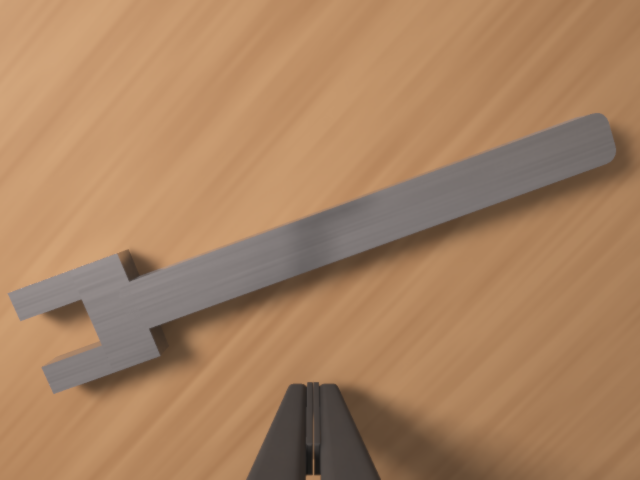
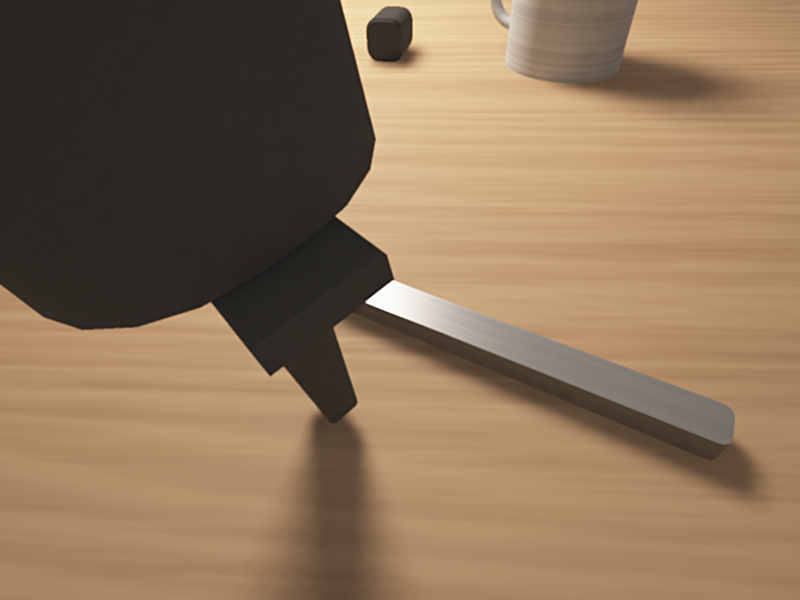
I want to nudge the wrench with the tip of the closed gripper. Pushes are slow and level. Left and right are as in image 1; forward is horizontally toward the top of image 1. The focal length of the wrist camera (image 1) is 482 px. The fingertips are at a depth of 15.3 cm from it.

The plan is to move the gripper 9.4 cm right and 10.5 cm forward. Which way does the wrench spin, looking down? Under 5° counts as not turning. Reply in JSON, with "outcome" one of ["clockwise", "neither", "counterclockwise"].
{"outcome": "counterclockwise"}
